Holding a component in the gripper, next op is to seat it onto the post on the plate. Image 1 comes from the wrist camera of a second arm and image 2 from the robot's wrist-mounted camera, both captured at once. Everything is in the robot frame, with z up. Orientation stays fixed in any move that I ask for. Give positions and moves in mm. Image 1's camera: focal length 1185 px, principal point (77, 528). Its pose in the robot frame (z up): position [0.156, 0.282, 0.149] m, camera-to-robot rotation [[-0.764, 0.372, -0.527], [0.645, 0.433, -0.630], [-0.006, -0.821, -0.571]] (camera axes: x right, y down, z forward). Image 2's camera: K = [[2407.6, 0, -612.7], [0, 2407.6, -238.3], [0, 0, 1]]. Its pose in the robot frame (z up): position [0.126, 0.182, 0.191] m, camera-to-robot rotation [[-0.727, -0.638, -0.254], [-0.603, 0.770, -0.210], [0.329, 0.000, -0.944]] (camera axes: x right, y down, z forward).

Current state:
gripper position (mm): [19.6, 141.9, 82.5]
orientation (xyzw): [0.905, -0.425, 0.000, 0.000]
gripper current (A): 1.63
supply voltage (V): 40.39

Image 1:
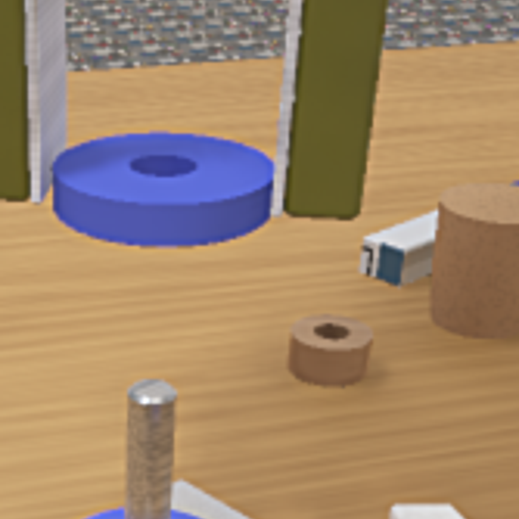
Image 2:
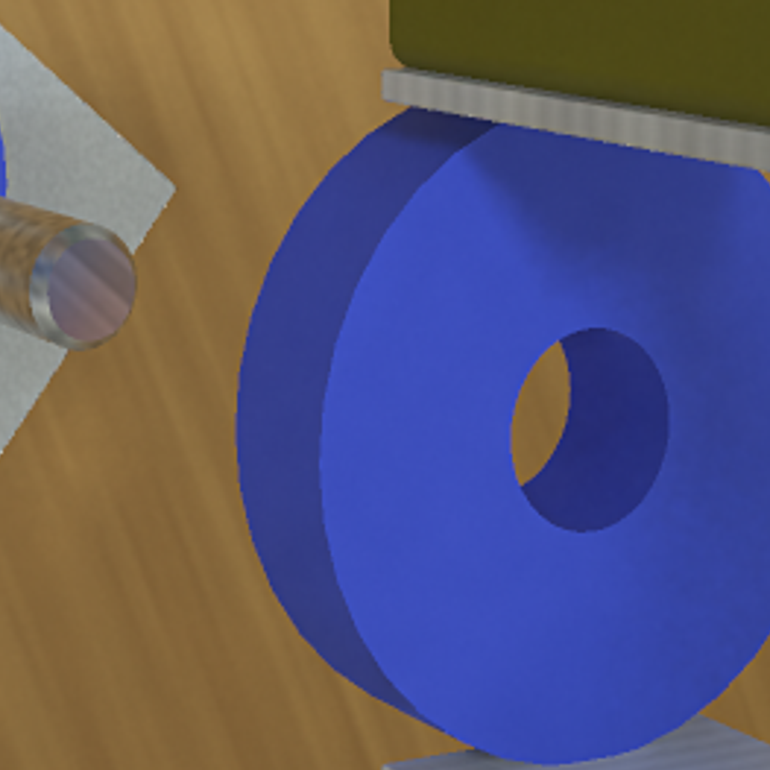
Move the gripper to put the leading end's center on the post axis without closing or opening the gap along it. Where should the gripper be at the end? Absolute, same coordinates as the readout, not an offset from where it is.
[23.6, 145.0, 82.5]
